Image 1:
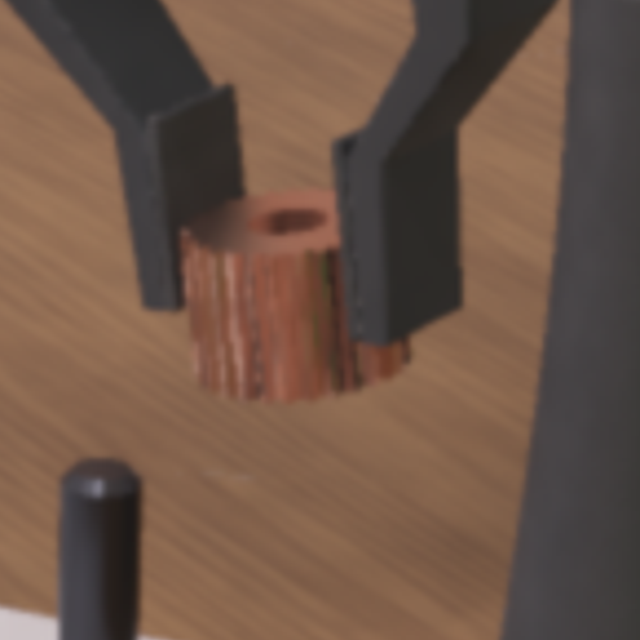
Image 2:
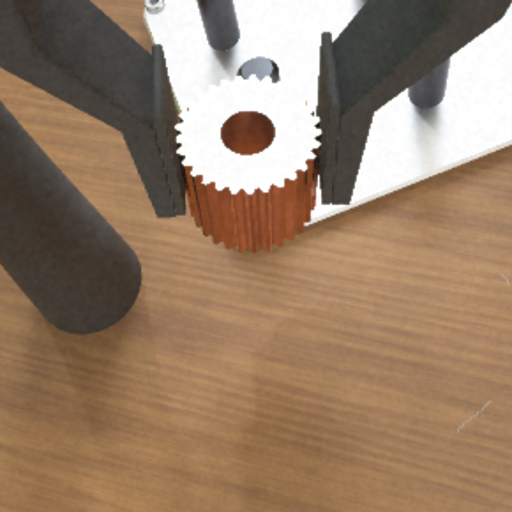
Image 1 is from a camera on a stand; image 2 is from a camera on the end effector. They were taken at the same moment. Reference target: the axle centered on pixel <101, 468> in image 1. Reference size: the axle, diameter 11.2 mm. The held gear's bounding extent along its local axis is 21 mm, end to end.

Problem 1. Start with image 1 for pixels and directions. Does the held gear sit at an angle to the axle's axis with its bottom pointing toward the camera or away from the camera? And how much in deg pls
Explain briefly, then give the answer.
Bottom at (303, 365)
20 mm back along its center line: (289, 226)
If it were straight, that would be at (308, 227)
The difference has a component of 1.5 px away from the camera
At about 2.45 px/mm, that's 1.5 / 2.45 = 0.6 mm
Its top leans asin(0.6 / 20) = 2° that way, so its bottom points toward the camera
=> Toward, 2°
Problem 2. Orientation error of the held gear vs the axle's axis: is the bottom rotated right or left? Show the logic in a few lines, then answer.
Bottom at (303, 365)
20 mm back along its center line: (289, 226)
If it were straight, that would be at (308, 227)
The difference has a component of 18.8 px left
At about 7.42 px/mm, that's 18.8 / 7.42 = 2.5 mm
Its top leans asin(2.5 / 20) = 7° that way, so its bottom points right
=> Right
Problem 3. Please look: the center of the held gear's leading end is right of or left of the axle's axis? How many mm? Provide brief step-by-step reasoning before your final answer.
Bottom at (303, 365), axle at (101, 468)
Gap along the axis ≈ 4.0 mm
Pushed straight on, it lands at (302, 393)
Its miss has a component of 198.4 px right
Scale that way ≈ 7.46 px/mm
Offset = 198.4 / 7.46 = 26.6 mm
=> Right, 26.6 mm
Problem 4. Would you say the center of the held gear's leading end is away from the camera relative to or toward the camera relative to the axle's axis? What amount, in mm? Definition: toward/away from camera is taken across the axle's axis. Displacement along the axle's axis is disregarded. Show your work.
Image 1: bottom at (303, 365), axle at (101, 468)
Image 2: bottom at (252, 197), axle at (257, 69)
Let g be the gap along the axis, d the offset away from image 1's camera, and s the offset to the right in image 1
s ≈ 26.6 mm
In image 1 it looks 14.6 mm out along the axis: 0.93 g + 0.38 d - 0.01 s = 14.6
In image 2 it looks -25.4 mm out along the axis: 0.69 g - 0.61 d - 0.38 s = -25.4
Solving: g = 3.9 mm, d = 29.5 mm
=> Away, 29.5 mm
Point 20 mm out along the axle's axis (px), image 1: (104, 325)
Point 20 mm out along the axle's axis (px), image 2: (243, 1)
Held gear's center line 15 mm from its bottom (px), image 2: (249, 152)
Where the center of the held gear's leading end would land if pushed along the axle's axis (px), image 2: (255, 207)
